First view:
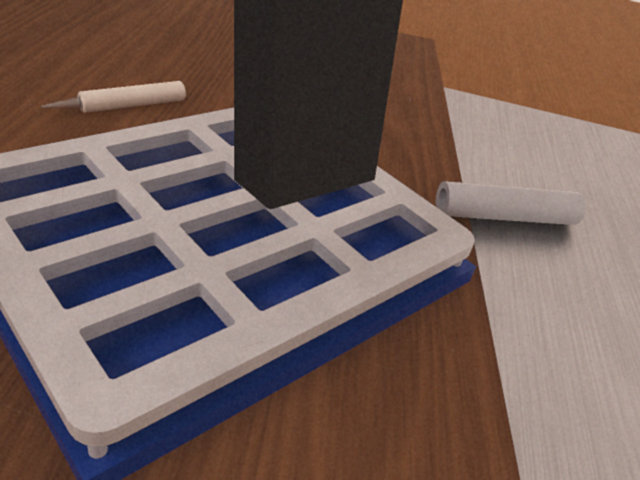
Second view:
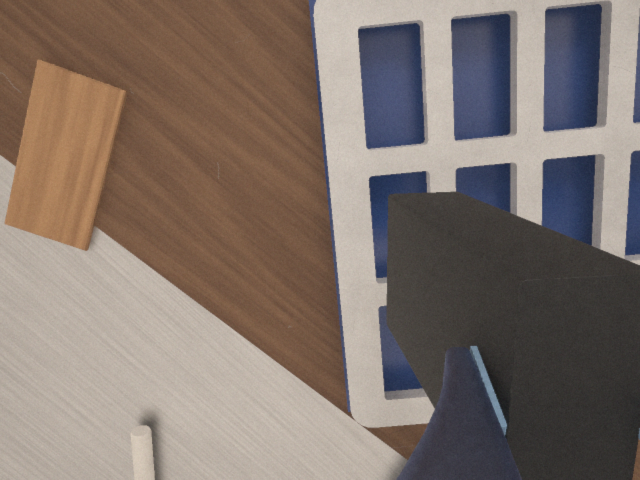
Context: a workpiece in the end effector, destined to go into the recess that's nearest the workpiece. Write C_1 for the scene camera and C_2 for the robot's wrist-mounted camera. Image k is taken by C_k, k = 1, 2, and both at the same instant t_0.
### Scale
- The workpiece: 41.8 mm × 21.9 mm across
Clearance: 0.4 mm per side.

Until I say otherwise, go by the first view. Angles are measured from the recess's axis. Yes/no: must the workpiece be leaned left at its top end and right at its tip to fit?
no
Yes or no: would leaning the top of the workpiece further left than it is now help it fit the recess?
no
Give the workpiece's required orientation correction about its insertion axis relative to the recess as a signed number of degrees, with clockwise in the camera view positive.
-5°
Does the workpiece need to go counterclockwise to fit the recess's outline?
Yes
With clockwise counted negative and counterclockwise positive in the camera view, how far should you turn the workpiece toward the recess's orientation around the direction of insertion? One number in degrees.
+5°
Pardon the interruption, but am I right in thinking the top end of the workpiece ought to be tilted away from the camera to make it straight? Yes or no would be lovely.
No
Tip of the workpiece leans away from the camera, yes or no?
No
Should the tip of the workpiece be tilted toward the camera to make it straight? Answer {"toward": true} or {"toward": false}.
{"toward": false}
